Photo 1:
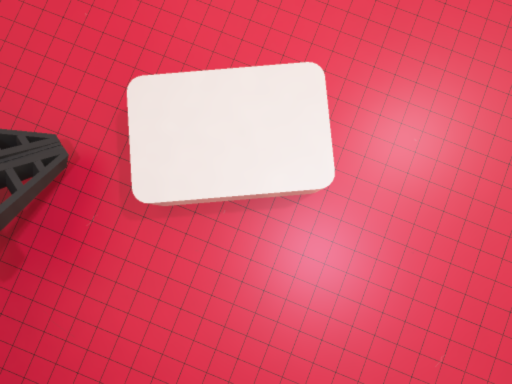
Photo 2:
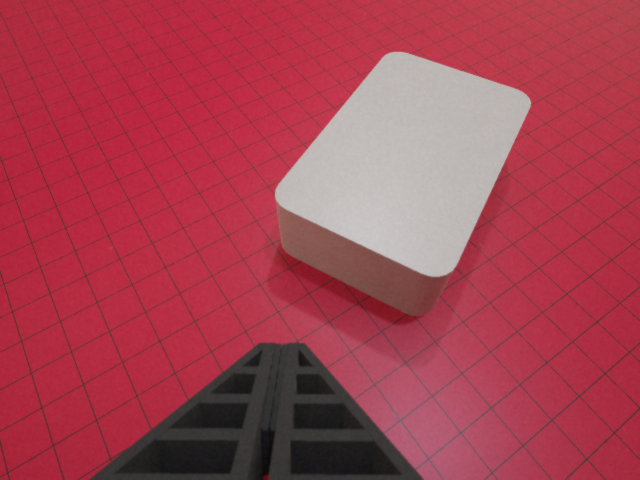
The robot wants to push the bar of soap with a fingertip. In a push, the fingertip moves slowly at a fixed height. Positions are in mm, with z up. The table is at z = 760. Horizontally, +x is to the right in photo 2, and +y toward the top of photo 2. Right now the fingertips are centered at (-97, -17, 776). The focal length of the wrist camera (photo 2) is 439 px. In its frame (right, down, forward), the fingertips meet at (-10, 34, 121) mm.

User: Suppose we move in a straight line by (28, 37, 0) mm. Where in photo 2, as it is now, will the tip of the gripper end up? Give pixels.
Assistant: (374, 248)

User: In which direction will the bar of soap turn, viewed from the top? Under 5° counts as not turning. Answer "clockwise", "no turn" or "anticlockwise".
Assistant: no turn

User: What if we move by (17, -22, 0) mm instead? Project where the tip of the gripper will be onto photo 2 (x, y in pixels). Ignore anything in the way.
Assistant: (348, 452)

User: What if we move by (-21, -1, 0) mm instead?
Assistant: (207, 366)

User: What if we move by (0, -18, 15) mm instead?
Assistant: (274, 420)

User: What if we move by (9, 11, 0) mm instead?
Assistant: (315, 325)

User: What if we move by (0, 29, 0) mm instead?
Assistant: (287, 269)
